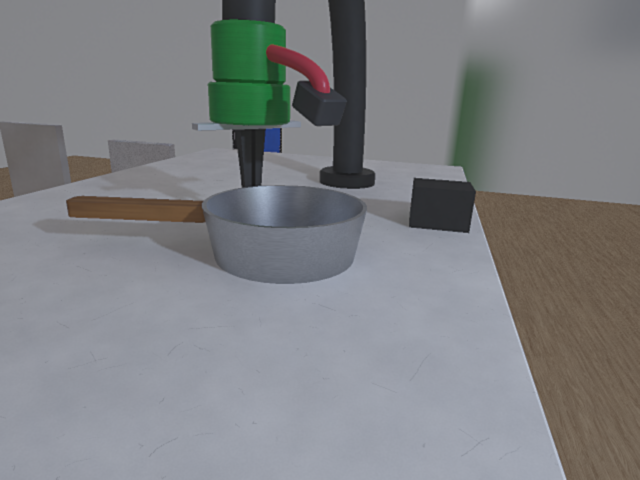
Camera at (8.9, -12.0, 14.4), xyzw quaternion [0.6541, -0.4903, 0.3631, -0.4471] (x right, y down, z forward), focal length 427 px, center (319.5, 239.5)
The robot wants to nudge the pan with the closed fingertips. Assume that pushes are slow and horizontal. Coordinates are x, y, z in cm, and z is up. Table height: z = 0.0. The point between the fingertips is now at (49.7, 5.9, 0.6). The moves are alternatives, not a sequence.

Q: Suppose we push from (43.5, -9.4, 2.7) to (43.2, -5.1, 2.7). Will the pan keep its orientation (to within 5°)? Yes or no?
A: Yes

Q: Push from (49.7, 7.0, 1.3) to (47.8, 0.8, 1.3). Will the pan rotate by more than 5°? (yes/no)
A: yes

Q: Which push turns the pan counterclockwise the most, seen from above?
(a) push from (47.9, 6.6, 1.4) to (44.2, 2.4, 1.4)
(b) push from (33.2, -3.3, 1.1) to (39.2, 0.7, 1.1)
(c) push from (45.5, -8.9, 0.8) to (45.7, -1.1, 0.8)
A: (c)

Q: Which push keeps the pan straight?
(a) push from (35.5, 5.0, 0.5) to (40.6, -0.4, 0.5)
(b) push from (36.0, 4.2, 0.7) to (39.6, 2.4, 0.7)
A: (b)

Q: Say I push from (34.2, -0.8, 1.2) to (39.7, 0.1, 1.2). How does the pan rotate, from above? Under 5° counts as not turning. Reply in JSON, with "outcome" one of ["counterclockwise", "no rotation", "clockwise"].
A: {"outcome": "no rotation"}

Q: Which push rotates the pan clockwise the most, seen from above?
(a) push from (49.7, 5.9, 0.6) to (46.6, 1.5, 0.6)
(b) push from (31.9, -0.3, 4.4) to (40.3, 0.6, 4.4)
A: (a)

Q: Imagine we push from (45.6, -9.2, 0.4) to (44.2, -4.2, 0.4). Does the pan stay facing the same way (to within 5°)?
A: Yes

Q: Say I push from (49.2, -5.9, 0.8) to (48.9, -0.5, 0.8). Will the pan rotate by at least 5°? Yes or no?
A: Yes

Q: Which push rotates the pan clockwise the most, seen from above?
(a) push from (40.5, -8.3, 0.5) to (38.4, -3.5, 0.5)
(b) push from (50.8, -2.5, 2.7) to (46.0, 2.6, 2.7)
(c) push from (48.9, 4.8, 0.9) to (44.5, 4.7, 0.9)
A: (a)

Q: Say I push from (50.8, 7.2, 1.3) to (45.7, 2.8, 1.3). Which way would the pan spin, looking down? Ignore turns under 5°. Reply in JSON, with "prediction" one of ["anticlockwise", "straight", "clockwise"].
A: {"prediction": "straight"}

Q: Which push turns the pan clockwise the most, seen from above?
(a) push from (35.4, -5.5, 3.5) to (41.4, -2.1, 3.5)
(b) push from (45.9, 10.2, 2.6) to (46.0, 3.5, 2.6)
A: (b)
